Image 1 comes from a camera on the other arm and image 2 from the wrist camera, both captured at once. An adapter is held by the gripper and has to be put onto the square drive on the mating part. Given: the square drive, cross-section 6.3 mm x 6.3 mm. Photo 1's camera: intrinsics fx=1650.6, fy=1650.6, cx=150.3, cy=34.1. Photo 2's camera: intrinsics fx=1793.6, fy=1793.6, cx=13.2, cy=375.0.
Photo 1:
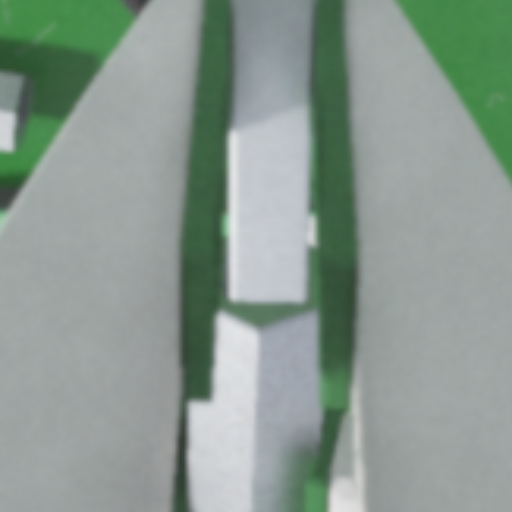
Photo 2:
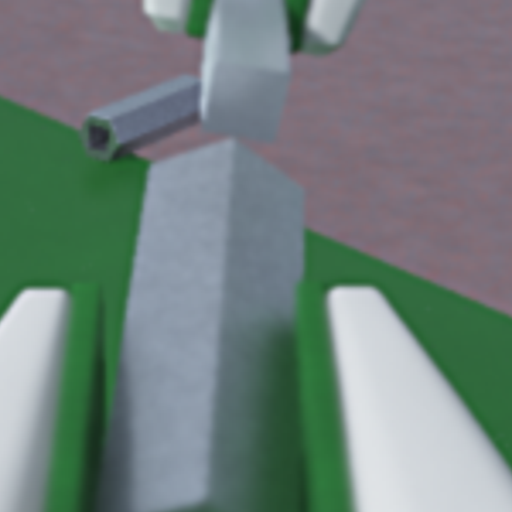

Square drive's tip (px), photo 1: (268, 276)
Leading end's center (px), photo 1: (261, 274)
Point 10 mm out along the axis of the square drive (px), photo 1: (267, 362)
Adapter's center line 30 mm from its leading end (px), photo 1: (252, 487)
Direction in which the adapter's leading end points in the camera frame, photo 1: [-0.01, -0.81, -0.59]
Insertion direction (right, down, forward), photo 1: [-0.03, -0.84, -0.54]
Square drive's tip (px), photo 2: (245, 102)
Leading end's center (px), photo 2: (219, 213)
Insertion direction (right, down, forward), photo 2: [0.11, -0.51, 0.85]
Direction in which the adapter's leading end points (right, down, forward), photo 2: [0.14, -0.56, 0.82]
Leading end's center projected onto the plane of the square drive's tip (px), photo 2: (220, 181)
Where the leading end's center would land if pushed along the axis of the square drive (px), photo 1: (262, 220)
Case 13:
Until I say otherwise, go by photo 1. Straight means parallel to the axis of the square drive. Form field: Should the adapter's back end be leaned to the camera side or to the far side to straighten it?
The back end should be leaned 4° to the camera side.
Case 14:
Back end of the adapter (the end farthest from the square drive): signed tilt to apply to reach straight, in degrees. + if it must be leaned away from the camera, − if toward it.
-4°
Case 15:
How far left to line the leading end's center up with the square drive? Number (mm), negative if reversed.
-0.6
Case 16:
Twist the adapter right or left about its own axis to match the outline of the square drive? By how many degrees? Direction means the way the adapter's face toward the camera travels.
Right, 2°
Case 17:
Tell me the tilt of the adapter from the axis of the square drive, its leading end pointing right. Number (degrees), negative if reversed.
1
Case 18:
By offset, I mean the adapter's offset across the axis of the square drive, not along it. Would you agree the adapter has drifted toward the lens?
No
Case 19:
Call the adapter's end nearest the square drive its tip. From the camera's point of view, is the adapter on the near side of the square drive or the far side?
The far side.
